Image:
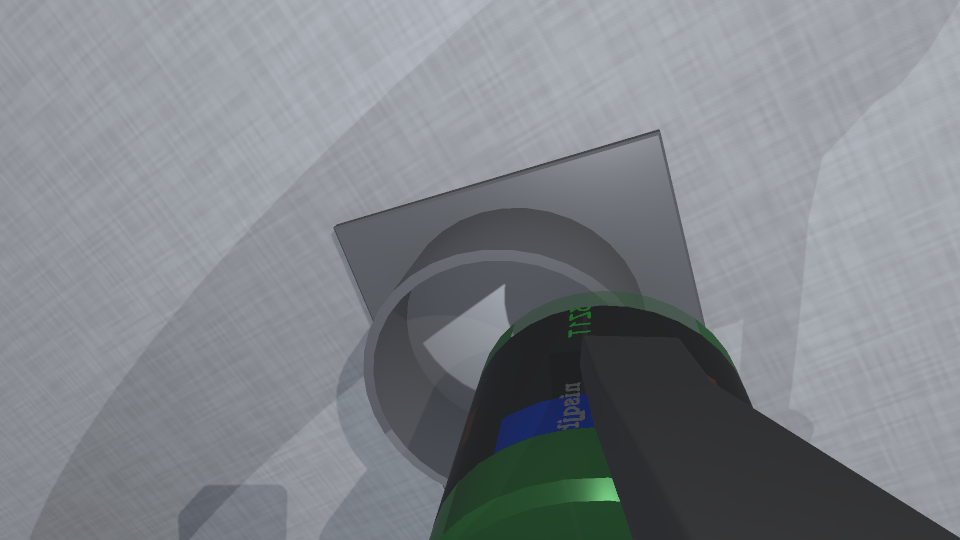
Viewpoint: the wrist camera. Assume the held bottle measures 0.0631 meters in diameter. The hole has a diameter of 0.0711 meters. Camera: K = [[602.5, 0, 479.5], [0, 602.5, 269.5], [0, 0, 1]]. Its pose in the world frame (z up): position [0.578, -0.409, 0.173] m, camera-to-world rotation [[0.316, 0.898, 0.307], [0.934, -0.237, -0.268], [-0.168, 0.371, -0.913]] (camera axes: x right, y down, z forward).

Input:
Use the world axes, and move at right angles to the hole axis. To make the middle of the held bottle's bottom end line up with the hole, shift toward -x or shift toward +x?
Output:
-x
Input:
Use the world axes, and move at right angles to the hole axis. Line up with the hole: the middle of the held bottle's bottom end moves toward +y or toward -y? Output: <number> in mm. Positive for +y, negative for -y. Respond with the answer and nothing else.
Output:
-24.3
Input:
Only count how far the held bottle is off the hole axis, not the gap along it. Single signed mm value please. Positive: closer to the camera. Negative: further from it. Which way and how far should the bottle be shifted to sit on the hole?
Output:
-1.4
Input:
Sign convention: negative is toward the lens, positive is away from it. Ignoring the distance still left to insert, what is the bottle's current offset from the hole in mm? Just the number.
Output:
-1.4
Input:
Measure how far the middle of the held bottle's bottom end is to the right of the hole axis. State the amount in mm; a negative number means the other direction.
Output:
+25.5
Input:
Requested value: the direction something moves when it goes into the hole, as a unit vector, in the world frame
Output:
[0.00, 0.00, -1.00]
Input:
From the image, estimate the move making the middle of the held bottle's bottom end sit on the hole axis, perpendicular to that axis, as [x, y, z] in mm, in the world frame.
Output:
[-7.8, -24.3, 0.0]
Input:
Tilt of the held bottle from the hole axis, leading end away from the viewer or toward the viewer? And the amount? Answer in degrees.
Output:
0°
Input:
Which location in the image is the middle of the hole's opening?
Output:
(504, 388)
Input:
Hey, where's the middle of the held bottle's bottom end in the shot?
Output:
(605, 404)
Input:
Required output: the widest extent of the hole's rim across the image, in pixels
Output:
276 px
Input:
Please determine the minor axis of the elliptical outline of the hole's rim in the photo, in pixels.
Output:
231 px
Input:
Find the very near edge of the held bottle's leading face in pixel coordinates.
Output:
(620, 296)
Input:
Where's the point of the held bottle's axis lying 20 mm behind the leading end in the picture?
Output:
(607, 457)
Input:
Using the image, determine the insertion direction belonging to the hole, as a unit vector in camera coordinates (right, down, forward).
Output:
[0.17, -0.37, 0.91]
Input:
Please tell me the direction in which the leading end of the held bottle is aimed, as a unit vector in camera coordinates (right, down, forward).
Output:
[0.17, -0.37, 0.91]
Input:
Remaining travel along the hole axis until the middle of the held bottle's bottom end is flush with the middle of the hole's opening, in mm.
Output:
3.5 mm
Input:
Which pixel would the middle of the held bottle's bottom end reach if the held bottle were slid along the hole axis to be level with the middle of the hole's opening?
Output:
(605, 396)
